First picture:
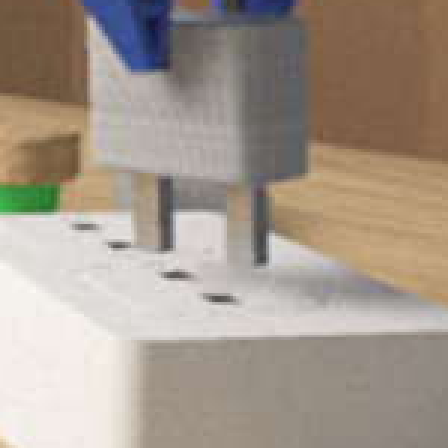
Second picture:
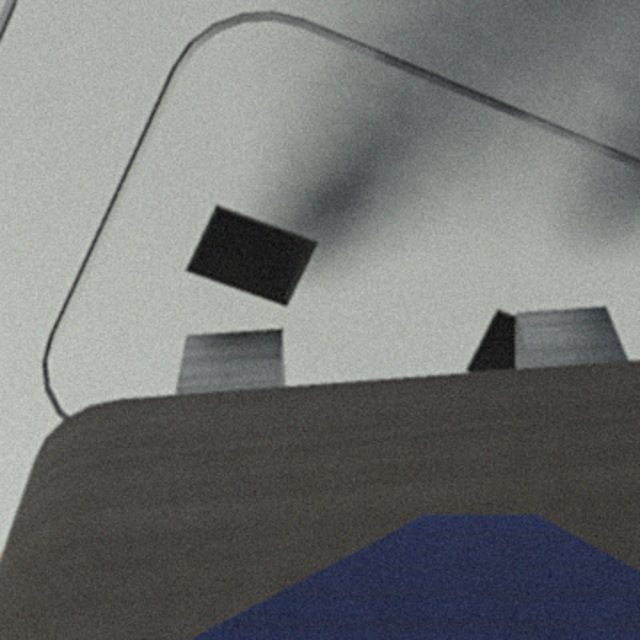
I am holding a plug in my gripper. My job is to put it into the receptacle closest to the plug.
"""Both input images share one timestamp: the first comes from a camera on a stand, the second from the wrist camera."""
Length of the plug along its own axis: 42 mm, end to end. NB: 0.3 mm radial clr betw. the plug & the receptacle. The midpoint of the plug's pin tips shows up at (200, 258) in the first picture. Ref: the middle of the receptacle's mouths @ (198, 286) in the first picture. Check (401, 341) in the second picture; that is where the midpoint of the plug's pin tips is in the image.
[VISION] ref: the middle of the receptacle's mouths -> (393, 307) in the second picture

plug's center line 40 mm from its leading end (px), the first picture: (194, 28)
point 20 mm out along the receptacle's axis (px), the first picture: (202, 172)
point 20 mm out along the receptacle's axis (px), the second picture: (424, 490)
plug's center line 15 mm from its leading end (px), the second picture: (418, 500)
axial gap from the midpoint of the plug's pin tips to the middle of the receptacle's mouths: 4.9 mm
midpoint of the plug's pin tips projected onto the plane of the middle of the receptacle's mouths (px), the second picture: (394, 305)
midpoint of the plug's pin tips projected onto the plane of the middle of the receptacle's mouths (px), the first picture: (199, 286)
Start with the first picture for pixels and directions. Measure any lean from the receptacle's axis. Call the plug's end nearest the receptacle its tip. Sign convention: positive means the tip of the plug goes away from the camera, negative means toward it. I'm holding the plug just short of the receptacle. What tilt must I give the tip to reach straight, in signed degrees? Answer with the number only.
-2
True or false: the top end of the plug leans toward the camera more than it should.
True
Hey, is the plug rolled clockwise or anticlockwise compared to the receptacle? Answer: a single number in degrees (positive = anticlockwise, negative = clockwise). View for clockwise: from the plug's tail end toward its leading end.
26
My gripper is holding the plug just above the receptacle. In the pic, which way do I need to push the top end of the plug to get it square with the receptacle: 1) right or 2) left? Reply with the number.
1
